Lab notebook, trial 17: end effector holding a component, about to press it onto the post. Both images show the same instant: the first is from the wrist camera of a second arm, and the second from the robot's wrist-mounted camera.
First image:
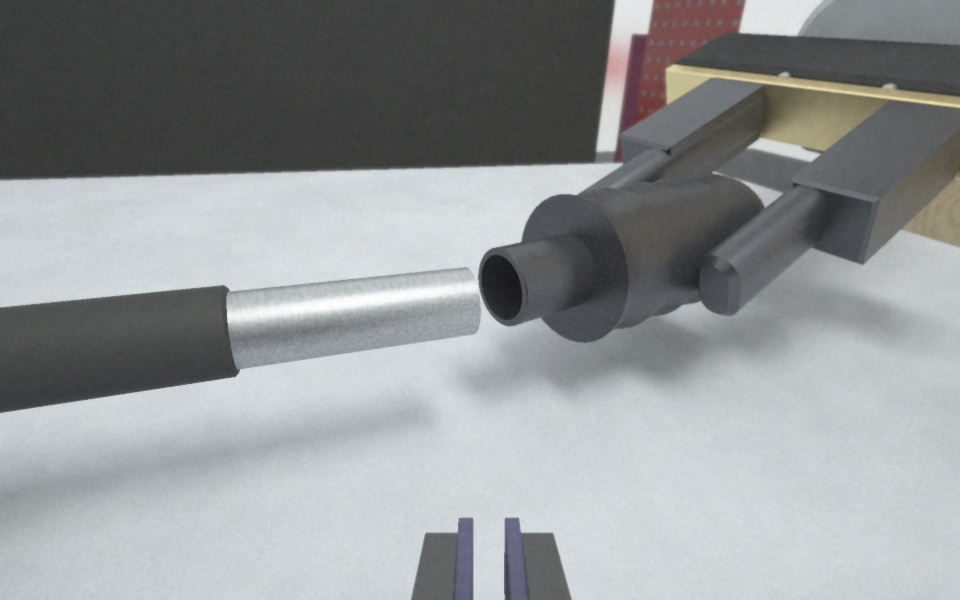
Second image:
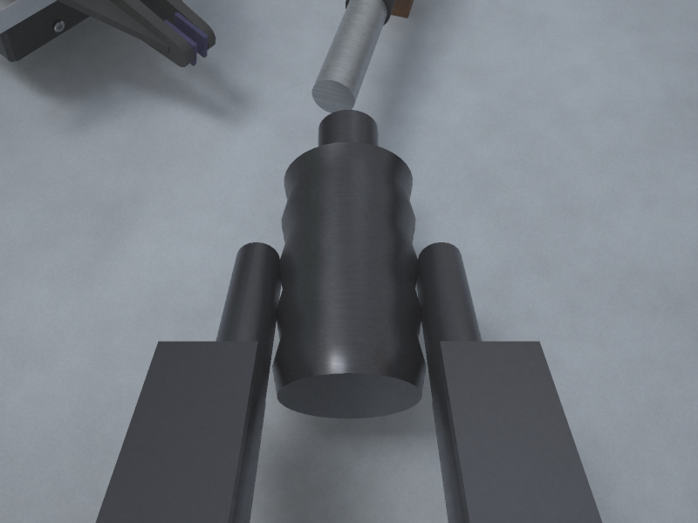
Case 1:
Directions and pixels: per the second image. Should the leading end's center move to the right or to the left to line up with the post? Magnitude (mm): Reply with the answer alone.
left, 8 mm

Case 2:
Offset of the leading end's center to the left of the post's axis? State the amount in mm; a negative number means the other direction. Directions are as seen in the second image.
-8
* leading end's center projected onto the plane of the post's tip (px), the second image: (356, 106)
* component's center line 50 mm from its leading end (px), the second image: (348, 261)
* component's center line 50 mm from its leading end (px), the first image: (636, 252)
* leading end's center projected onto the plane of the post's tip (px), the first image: (457, 292)
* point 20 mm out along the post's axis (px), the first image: (550, 290)
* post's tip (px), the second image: (333, 97)
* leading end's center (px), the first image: (500, 287)
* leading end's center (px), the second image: (348, 130)

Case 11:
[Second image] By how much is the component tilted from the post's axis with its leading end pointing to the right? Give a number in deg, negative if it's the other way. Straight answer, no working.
-14.9

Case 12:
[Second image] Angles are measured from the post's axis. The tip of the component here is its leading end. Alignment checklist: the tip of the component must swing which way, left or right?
right
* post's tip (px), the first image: (468, 300)
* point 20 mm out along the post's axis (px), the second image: (316, 140)
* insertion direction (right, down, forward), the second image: [0.26, -0.83, 0.50]
